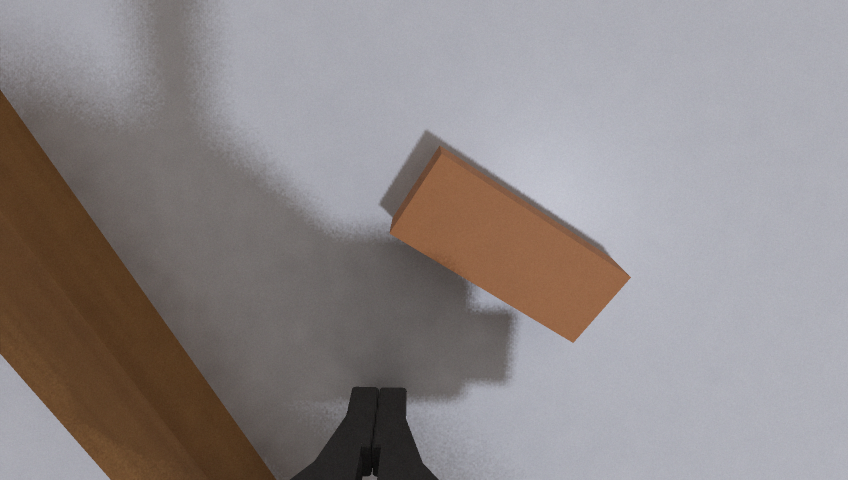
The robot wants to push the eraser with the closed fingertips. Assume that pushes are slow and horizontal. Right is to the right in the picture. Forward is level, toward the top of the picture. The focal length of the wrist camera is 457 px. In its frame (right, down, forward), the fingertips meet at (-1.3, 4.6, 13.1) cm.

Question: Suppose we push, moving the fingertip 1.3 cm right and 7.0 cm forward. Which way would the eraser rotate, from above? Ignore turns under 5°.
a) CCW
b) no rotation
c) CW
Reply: c

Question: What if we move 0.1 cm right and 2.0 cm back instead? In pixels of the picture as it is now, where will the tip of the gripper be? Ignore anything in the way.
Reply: (384, 455)
